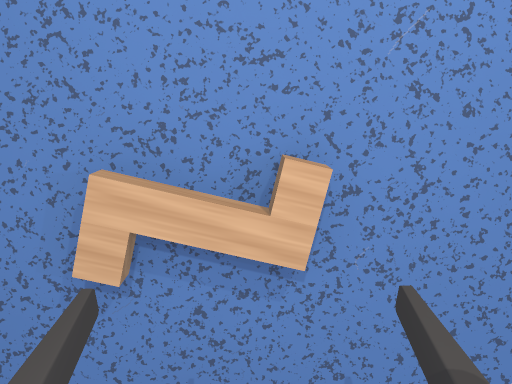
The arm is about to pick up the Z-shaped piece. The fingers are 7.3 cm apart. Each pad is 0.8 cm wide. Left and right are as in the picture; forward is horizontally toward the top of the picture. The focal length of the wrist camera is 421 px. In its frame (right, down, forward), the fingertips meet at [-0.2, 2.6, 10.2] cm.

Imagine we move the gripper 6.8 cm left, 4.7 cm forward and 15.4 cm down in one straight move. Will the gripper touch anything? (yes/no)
yes

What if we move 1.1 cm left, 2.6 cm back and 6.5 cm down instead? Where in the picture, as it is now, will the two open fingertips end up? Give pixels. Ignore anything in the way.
[131, 288] and [310, 286]

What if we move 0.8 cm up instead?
[83, 316] and [409, 312]

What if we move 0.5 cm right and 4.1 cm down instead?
[154, 245] and [369, 244]
